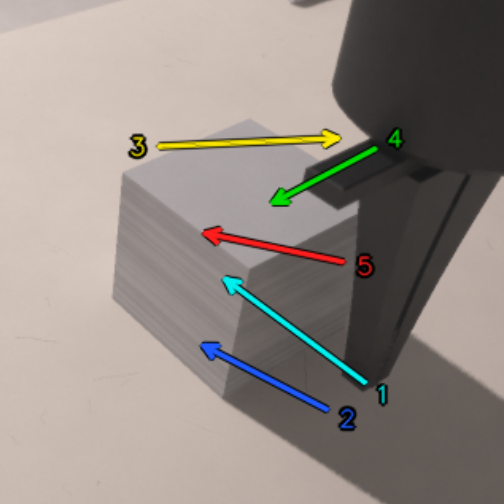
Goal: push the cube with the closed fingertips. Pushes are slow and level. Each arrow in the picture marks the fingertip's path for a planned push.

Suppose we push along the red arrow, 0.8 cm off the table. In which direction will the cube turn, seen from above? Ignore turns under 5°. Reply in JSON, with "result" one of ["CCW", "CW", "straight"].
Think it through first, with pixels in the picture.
The push goes from [342, 261] to [205, 233].
In the picture, it goes mostly left.
The center of mass is at [236, 253]. Projected to the push's height, it's at [228, 297].
The push's line passes above the center of mass.
Pushing left, above the center of mass, turns it counterclockwise.
Answer: {"result": "CCW"}
